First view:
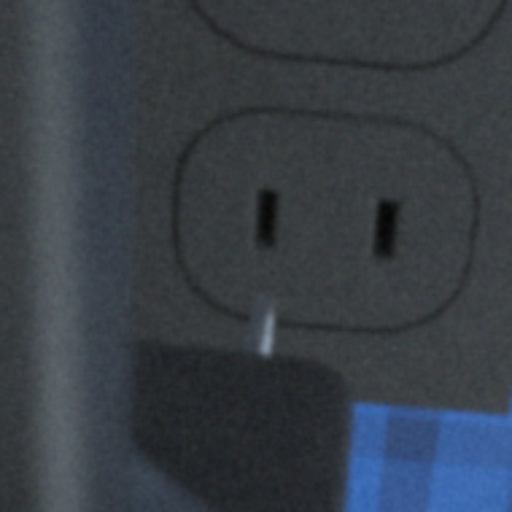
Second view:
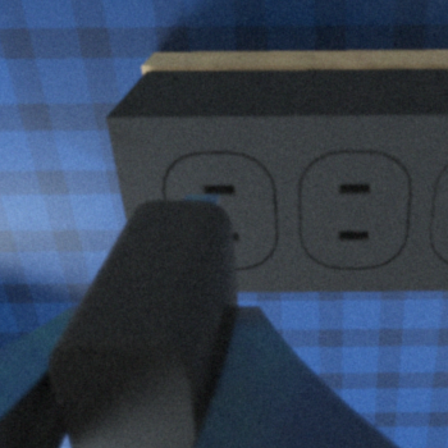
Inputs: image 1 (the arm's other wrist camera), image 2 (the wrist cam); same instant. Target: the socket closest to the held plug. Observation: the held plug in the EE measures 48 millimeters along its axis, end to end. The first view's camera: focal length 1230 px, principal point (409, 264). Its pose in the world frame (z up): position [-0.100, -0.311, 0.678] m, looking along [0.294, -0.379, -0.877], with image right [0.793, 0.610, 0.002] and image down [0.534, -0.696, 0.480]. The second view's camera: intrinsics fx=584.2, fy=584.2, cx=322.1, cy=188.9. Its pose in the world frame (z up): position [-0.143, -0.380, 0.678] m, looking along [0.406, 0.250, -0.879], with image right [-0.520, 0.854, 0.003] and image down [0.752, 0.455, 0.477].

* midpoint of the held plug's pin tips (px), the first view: (192, 314)
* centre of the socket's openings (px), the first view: (324, 225)
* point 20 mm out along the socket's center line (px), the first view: (312, 324)
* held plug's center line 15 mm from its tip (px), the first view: (160, 414)
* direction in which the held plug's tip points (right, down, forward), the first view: [0.01, -0.48, 0.87]
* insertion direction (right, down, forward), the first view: [0.00, -0.48, 0.88]
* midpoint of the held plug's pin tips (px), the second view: (206, 226)
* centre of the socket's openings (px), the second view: (221, 214)
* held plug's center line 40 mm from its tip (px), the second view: (151, 388)
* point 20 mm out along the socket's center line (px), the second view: (206, 265)
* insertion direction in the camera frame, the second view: [0.00, -0.48, 0.88]
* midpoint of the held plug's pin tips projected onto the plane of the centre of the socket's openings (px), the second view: (223, 173)
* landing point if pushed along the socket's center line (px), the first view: (224, 205)

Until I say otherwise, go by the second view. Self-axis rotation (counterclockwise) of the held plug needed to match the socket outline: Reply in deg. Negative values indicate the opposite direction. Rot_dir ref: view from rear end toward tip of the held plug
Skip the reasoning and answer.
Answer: 1

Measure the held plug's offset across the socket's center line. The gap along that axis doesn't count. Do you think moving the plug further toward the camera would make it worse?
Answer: Yes

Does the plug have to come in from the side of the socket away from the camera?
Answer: No

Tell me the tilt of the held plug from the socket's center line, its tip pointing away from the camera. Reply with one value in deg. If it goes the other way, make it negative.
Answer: 0

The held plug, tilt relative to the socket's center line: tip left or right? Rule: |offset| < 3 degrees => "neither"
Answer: neither
